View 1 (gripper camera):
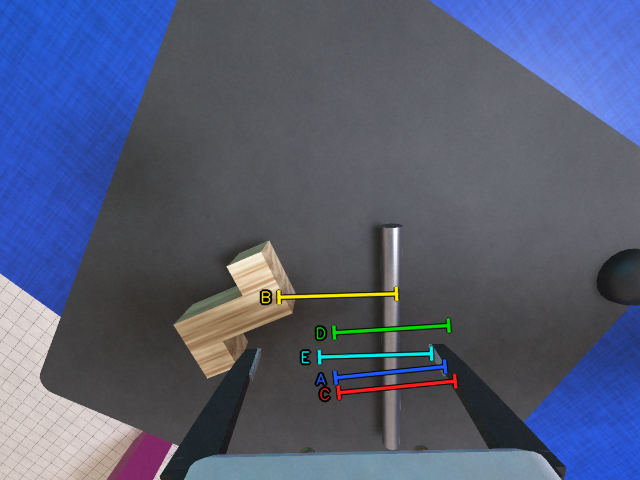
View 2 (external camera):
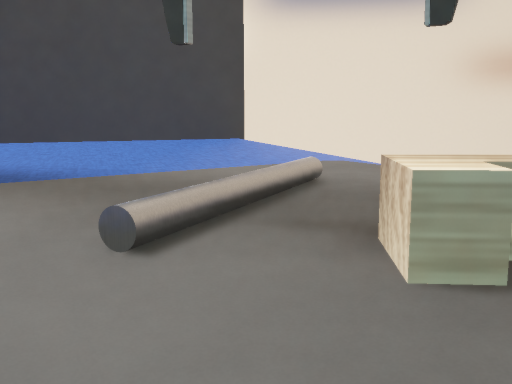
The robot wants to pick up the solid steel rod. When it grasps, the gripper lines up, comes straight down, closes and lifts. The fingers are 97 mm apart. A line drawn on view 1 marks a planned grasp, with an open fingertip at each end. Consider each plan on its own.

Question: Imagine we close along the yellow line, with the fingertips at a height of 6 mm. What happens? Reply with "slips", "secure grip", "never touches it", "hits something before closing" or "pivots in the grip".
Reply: hits something before closing

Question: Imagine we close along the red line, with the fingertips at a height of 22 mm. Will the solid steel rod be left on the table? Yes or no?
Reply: Yes
